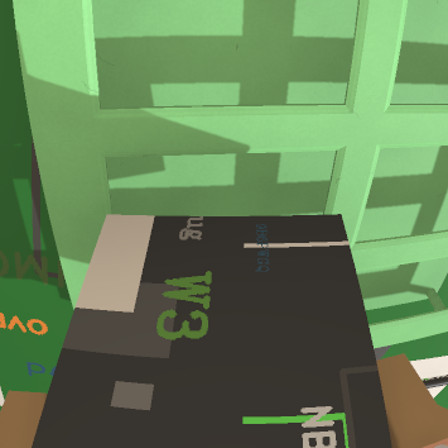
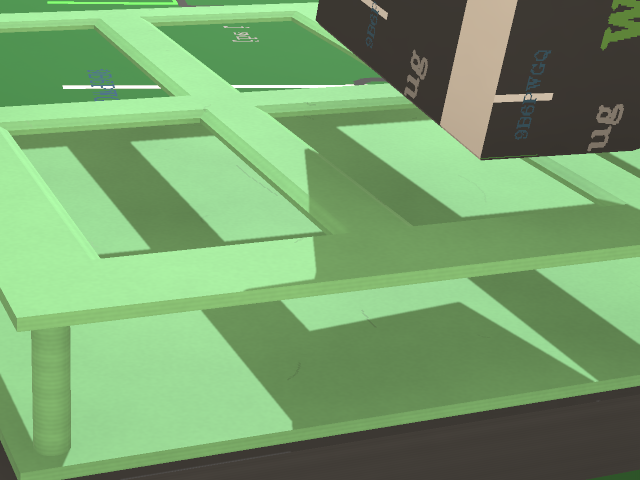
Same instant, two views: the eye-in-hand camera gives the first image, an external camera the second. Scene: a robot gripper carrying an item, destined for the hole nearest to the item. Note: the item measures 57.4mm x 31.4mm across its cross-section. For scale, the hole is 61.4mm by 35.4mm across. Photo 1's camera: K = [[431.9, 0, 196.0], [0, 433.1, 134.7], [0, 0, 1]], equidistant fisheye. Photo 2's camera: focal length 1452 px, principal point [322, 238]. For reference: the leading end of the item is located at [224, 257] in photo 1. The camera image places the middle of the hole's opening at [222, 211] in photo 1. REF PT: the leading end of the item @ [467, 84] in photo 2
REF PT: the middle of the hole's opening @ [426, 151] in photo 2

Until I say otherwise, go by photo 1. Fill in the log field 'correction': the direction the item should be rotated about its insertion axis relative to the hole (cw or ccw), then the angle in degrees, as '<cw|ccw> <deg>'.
cw 4
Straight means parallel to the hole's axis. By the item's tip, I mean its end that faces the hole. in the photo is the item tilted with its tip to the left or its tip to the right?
right
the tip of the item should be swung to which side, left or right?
left
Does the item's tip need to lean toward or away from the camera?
It needs to lean away from the camera.
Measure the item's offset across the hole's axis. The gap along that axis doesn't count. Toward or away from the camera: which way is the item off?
Away from the camera
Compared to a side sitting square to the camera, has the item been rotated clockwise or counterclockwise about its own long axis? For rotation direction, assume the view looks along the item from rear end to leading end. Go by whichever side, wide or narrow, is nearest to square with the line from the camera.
counterclockwise
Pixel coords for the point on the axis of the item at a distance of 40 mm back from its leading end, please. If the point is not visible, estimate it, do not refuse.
[217, 397]
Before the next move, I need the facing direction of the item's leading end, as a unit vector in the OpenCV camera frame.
[0.08, -0.52, 0.85]
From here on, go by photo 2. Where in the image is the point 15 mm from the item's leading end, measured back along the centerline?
[486, 2]
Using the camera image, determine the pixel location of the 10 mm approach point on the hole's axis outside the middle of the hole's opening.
[431, 95]
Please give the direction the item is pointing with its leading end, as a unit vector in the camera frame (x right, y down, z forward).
[-0.16, 0.87, 0.46]
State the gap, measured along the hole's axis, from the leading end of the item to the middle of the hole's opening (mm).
11.7 mm
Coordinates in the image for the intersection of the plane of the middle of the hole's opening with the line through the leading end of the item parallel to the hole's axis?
[461, 149]
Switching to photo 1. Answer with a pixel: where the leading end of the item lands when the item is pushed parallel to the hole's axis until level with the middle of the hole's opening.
[219, 229]
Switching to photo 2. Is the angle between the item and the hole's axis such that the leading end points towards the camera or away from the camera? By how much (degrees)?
away, 6 degrees
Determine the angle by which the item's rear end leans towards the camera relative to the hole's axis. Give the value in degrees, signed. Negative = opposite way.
+6
